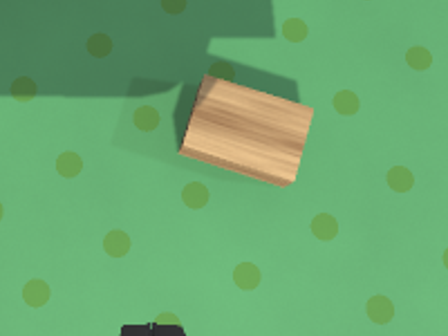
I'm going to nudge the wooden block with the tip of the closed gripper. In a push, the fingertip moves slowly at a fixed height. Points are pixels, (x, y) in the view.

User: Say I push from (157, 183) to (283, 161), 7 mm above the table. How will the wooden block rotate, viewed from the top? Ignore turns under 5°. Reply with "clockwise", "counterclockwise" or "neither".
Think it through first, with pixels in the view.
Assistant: In the view, it goes mostly right.
The center of mass is at (244, 131).
The push's line passes below the center of mass.
Pushing right, below the center of mass, turns it counterclockwise.
Answer: counterclockwise
